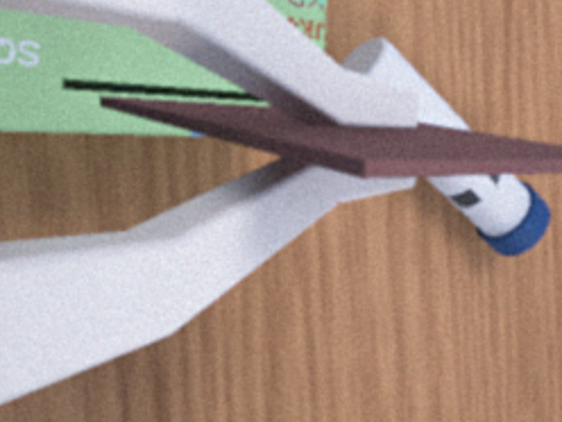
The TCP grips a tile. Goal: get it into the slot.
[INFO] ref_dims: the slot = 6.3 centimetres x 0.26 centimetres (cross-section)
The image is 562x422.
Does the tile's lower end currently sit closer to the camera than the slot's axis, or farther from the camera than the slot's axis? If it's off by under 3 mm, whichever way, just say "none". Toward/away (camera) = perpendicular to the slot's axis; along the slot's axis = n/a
none
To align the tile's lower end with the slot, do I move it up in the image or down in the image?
up
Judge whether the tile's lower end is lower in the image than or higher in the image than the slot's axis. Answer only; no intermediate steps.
lower
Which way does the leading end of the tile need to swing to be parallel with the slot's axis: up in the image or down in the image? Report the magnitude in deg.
6 degrees down
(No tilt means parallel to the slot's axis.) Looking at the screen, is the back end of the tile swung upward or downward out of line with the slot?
downward
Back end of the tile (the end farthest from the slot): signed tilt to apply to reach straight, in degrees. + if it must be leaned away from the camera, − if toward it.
-2°
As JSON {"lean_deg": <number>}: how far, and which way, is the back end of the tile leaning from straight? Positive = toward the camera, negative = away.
{"lean_deg": -2}
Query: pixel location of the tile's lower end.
[242, 108]
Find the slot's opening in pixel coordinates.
[196, 93]
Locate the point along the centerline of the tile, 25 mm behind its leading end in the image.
[297, 119]
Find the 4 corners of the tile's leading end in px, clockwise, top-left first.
[102, 95], [350, 110], [349, 118], [101, 106]
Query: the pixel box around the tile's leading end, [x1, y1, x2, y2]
[101, 95, 350, 118]
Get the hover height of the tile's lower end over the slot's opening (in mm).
29.7
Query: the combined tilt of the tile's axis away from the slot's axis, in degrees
7
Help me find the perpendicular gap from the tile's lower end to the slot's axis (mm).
4.6
